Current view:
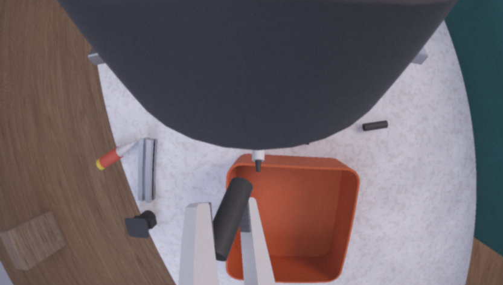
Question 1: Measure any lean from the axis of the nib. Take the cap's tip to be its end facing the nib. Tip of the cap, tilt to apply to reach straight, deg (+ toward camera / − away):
28°
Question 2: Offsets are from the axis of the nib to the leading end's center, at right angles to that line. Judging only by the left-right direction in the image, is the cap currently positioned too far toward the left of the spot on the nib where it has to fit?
Yes
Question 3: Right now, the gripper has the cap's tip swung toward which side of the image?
Right
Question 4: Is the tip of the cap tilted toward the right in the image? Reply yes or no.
yes
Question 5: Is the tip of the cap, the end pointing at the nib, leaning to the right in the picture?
Yes
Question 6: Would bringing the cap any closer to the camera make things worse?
No
